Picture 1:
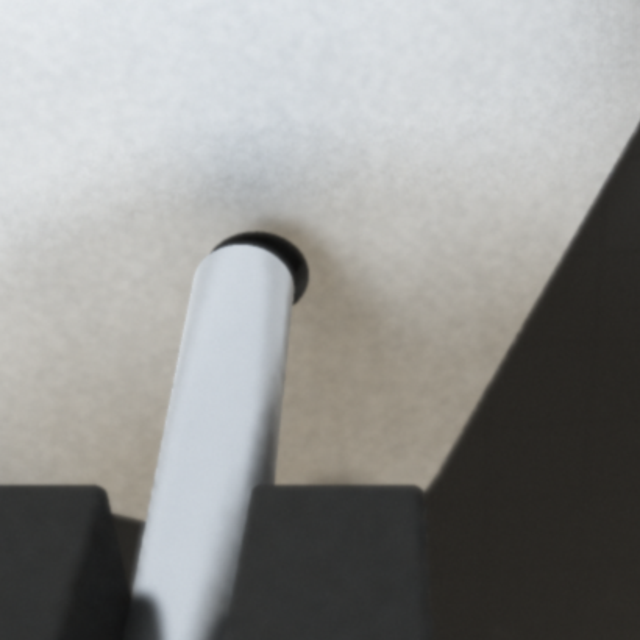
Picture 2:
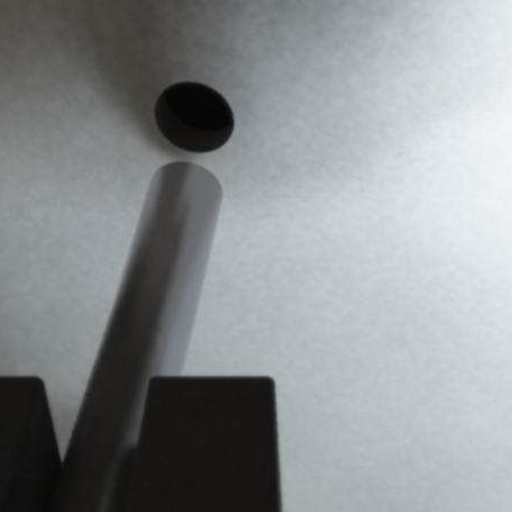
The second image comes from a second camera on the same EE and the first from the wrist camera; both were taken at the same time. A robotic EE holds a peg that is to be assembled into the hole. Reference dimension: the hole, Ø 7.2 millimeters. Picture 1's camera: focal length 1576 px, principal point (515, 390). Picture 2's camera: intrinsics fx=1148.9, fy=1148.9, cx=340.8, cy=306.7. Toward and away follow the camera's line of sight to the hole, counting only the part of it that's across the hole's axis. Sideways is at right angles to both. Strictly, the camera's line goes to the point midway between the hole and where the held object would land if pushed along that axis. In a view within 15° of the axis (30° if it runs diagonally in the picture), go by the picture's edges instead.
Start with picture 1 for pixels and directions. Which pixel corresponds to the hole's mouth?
(256, 275)
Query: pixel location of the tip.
(244, 283)
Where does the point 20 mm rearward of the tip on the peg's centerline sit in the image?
(215, 478)
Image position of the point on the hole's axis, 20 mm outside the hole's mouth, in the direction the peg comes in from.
(253, 466)
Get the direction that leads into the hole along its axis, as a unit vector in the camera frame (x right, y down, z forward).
[-0.12, -0.62, 0.77]
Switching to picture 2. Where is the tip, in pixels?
(187, 188)
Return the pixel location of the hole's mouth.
(194, 118)
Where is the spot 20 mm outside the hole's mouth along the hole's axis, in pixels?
(137, 251)
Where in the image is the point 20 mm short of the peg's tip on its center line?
(143, 349)
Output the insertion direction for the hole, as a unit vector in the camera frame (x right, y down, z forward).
[0.12, -0.63, 0.77]
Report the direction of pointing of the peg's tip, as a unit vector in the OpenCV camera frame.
[0.06, -0.67, 0.74]
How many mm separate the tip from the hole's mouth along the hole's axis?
5.9 mm
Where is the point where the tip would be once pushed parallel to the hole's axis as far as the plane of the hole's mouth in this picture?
(201, 152)
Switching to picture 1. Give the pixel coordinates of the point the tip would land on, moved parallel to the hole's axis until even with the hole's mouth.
(245, 232)
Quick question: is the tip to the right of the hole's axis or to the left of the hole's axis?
Left
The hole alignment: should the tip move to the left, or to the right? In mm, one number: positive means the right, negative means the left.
0.8
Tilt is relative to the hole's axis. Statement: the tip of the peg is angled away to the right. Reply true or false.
true
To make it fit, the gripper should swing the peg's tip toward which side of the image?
Left
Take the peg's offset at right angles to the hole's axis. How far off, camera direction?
3.4 mm too close to the camera.
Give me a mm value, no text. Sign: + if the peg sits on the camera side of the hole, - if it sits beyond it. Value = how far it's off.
3.4
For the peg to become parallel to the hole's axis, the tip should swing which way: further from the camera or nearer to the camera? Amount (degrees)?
Nearer, 3°
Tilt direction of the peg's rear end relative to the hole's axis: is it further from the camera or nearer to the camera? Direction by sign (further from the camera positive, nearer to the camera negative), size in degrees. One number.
-3
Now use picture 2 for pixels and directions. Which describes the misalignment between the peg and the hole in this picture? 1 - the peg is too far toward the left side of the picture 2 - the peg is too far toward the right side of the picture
2
